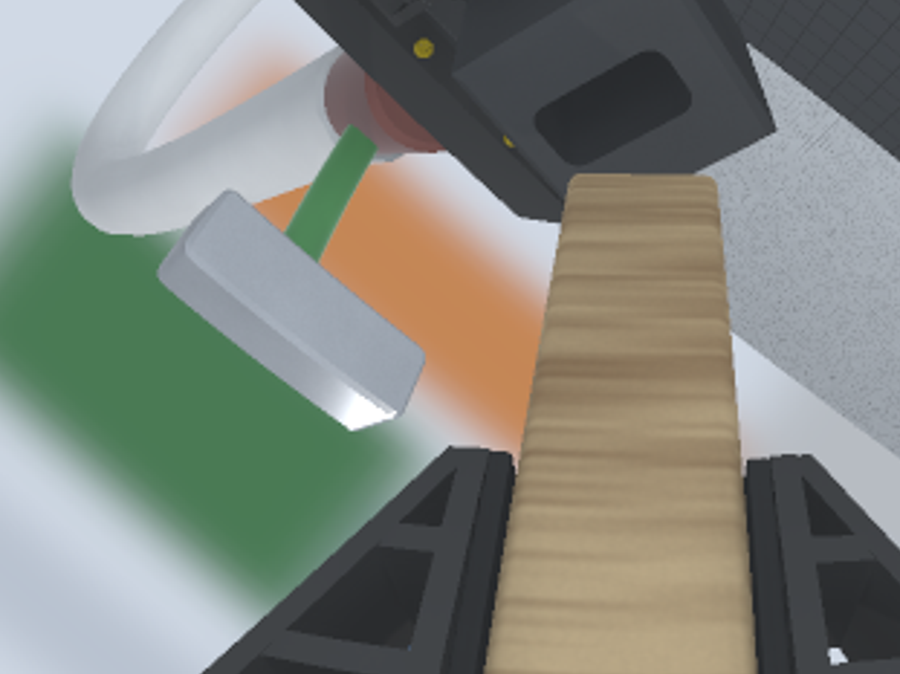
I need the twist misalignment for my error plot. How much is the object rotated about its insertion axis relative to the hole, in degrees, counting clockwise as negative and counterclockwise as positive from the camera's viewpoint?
-31°

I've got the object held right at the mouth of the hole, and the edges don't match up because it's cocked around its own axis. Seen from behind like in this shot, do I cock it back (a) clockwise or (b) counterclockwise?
b

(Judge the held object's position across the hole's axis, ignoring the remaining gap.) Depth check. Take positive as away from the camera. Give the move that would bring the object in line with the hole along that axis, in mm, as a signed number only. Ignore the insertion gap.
-6.6

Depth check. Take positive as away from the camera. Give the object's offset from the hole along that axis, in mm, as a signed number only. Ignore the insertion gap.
+6.6

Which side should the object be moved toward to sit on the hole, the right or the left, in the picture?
left

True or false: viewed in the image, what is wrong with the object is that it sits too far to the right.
True

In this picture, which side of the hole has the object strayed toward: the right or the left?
It has strayed toward the right.

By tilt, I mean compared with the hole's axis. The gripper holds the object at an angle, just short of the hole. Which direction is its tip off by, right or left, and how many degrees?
Right, 5 degrees

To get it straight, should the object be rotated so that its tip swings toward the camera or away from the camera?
Toward the camera

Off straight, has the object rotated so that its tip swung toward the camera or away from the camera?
Away from the camera
